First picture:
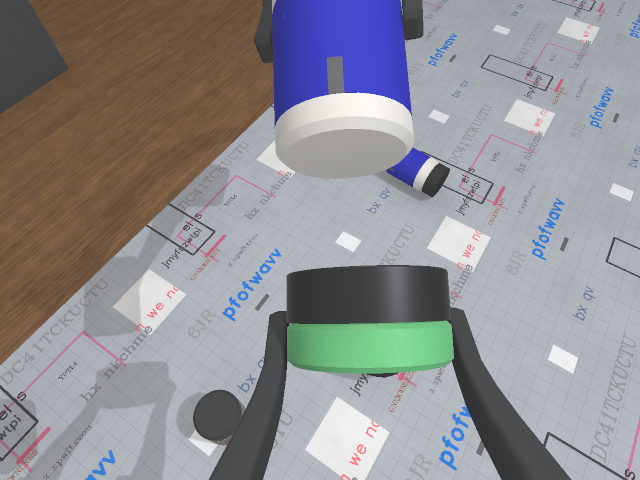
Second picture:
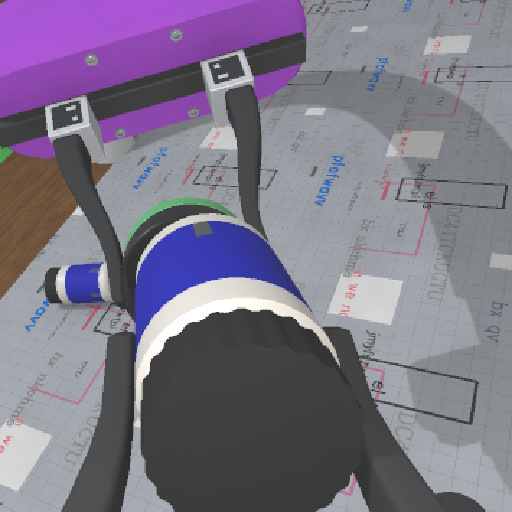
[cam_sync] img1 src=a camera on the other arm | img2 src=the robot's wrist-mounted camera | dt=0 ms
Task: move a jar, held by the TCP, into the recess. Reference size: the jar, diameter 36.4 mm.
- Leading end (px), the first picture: (344,157)
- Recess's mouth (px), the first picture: (365,273)
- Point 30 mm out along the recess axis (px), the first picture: (361,171)
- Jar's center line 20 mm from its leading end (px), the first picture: (340,88)
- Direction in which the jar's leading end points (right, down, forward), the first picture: [0.04, 0.98, -0.20]
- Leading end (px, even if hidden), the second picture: (206,279)
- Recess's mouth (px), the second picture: (191,284)
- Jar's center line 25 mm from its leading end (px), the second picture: (219,325)
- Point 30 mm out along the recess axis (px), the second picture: (198,327)
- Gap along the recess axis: 29.8 mm
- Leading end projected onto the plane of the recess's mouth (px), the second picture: (198,243)
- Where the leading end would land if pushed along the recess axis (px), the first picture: (348,269)
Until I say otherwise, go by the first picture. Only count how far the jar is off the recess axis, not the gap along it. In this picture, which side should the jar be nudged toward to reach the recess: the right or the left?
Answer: It should be nudged toward the right.
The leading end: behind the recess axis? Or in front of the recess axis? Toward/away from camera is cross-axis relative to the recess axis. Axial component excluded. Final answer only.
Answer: In front
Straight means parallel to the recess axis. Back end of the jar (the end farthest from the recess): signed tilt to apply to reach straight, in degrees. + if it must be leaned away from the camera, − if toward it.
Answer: -2°
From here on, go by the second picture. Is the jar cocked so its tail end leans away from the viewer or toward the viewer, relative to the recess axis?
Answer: Away
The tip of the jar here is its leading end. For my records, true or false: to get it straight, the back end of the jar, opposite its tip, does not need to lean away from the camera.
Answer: True
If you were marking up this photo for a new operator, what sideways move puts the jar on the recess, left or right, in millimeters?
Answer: Left, 4.3 mm
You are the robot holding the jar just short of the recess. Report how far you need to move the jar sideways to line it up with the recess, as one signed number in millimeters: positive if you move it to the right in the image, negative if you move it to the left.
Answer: -4.3 mm
